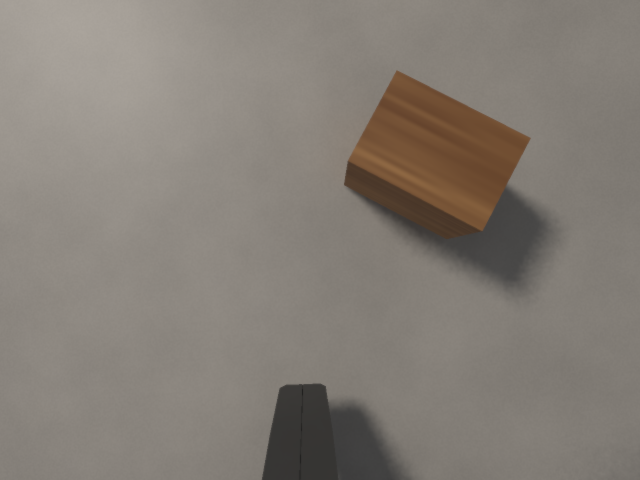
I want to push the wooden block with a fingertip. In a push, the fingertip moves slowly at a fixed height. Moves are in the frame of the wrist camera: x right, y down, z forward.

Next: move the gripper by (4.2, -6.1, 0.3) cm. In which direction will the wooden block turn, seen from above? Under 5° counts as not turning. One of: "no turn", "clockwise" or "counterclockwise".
counterclockwise
